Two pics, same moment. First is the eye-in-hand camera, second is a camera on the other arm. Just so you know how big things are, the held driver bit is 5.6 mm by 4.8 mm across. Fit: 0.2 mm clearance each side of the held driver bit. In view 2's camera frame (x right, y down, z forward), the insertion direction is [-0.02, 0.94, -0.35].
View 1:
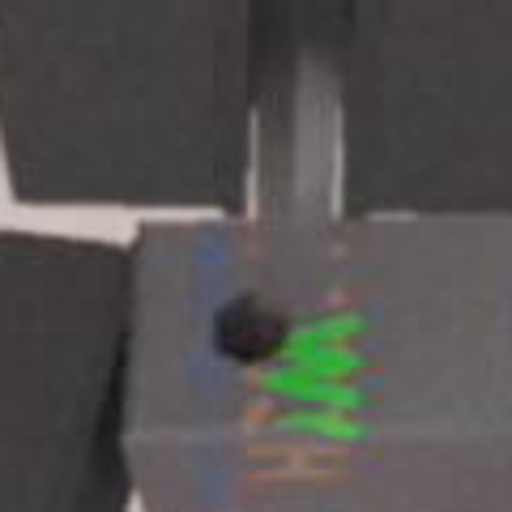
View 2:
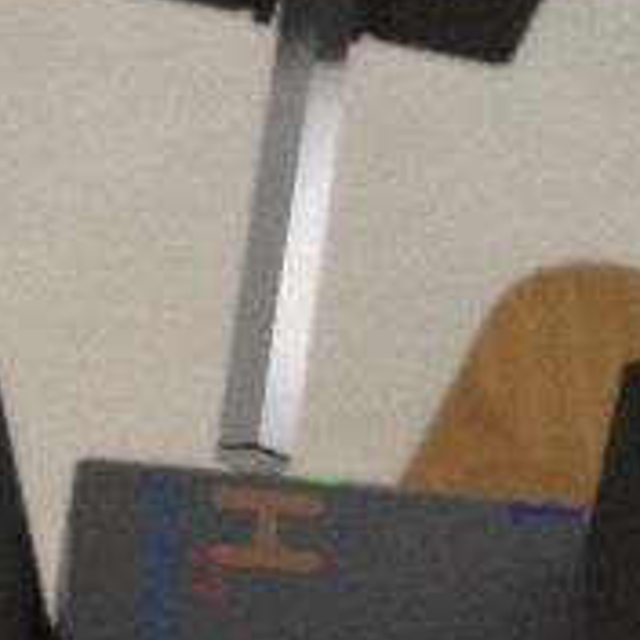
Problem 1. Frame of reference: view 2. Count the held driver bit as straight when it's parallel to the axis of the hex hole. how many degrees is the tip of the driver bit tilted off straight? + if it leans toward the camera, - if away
-7°

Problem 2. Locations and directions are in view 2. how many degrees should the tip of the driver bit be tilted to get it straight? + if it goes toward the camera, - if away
+7°

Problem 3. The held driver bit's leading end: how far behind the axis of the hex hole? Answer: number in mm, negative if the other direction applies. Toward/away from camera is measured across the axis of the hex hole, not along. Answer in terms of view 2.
+1.1

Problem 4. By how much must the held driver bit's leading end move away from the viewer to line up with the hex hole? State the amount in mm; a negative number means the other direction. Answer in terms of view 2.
-1.1

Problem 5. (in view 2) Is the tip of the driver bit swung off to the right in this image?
No.
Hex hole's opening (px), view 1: [249, 327]
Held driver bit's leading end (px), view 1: [292, 284]
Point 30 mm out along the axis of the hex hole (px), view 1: [202, 85]
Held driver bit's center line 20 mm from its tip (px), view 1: [295, 163]
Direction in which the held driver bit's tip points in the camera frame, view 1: [-0.04, 0.44, 0.90]
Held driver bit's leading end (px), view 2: [251, 462]
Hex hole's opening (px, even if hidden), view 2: [199, 519]
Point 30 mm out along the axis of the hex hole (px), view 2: [215, 114]
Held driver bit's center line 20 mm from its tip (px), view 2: [292, 177]
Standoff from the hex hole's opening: 4.7 mm
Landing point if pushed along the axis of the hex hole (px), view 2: [249, 528]
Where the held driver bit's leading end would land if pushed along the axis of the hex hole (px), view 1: [298, 317]

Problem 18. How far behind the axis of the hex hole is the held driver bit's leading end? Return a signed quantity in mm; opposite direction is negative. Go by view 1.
+0.1
